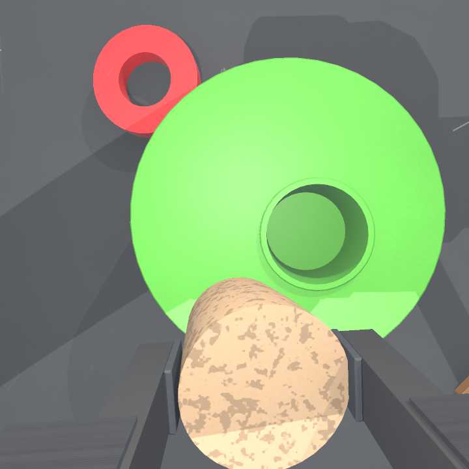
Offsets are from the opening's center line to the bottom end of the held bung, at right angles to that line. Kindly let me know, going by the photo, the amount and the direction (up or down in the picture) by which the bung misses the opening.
Down, 24 mm
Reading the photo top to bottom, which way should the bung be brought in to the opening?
Toward the top
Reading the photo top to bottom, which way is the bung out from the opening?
Toward the bottom
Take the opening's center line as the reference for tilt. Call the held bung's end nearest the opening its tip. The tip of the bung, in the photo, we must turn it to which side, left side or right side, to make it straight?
right
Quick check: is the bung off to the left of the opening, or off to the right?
It's off to the left.
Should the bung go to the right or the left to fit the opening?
It should go to the right.
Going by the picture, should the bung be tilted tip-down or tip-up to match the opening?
tip-down
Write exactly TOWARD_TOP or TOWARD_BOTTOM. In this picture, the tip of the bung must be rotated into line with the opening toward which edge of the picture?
TOWARD_BOTTOM
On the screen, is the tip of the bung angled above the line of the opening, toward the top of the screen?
Yes
